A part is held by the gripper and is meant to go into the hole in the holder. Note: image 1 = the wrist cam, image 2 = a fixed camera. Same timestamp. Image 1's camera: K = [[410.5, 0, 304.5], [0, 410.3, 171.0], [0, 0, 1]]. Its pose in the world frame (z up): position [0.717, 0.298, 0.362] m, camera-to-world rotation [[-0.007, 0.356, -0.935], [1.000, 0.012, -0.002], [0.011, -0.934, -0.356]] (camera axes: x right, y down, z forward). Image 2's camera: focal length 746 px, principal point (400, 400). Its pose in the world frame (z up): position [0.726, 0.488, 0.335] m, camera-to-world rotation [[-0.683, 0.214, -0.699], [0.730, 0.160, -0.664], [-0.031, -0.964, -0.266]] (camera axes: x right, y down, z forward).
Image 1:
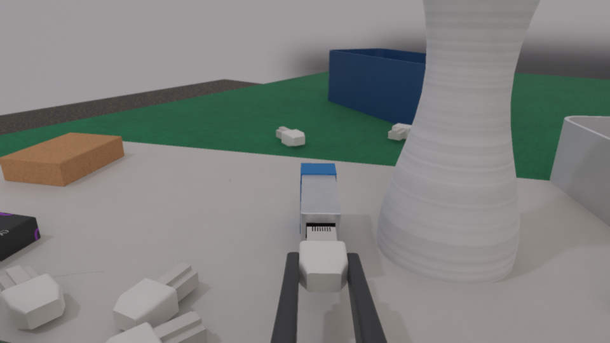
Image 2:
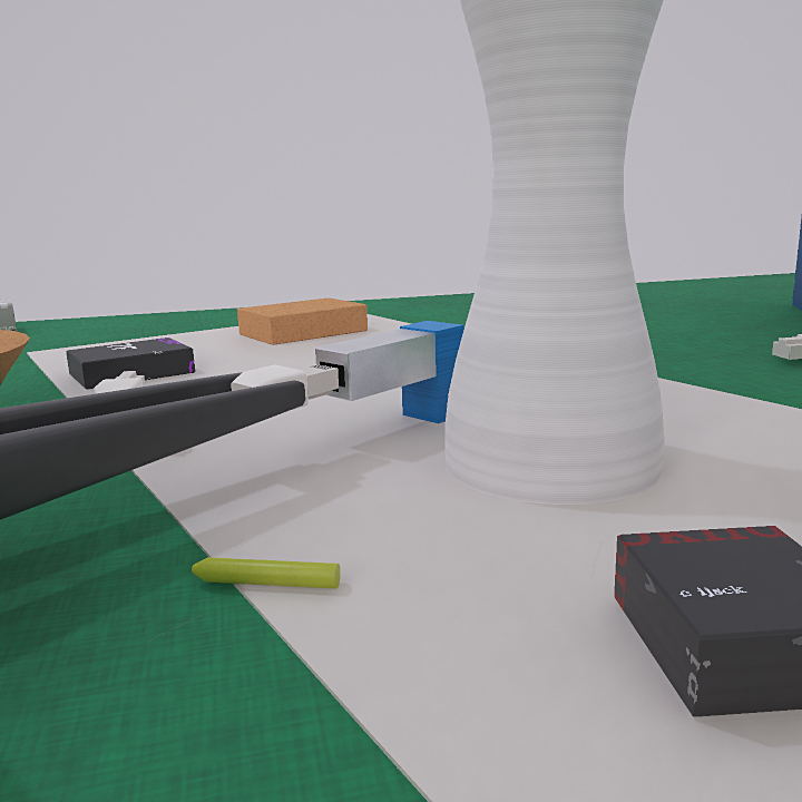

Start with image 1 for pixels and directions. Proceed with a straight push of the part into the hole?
Yes. It's lined up and straight, so push it straight in.
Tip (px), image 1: (320, 233)
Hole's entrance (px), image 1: (320, 230)
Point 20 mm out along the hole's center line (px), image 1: (322, 256)
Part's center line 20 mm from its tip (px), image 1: (322, 260)
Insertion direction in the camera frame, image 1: [0.01, -0.36, 0.93]
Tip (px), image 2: (327, 375)
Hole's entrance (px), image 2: (332, 374)
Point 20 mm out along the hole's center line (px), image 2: (284, 386)
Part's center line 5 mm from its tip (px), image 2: (315, 378)
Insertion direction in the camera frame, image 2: [0.68, -0.21, 0.70]
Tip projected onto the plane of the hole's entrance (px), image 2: (332, 374)
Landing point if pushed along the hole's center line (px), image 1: (320, 230)
